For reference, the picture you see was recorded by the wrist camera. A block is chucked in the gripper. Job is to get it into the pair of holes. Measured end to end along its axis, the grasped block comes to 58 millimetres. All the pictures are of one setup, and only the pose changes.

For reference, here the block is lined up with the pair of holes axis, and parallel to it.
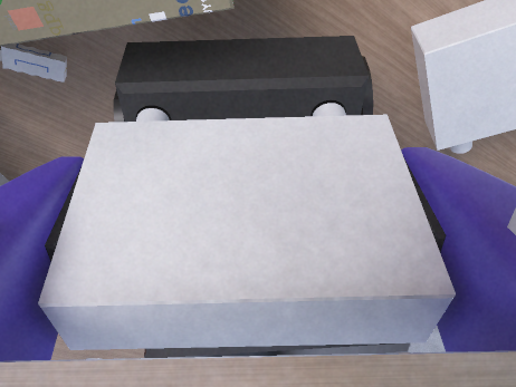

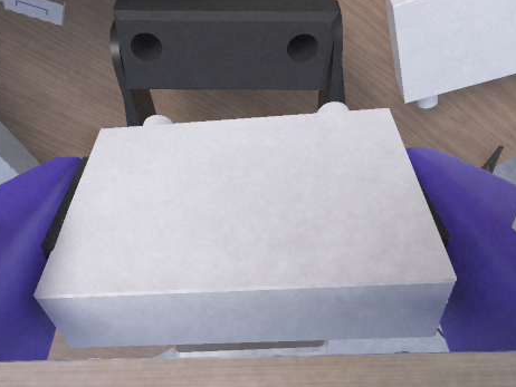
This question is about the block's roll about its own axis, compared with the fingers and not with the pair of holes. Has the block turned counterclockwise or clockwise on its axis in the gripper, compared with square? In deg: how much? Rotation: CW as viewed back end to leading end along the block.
counterclockwise, 4.2 degrees
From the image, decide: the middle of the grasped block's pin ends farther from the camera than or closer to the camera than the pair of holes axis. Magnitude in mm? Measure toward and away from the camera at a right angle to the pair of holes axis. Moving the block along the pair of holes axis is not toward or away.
farther, 5.7 mm
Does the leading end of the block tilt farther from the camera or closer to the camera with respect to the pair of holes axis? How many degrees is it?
farther, 4.7 degrees
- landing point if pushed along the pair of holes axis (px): (242, 64)
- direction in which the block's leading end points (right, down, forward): [0.02, -0.68, 0.73]

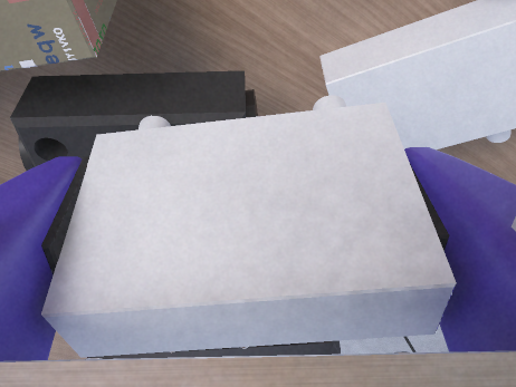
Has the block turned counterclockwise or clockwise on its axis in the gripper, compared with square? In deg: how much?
counterclockwise, 6.0 degrees
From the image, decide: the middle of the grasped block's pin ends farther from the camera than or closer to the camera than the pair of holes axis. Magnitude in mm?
closer, 15.8 mm
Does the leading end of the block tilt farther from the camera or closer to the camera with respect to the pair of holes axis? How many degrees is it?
0.0 degrees
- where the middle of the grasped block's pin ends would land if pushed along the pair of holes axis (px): (240, 116)
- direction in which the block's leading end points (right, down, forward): [-0.01, -0.73, 0.69]
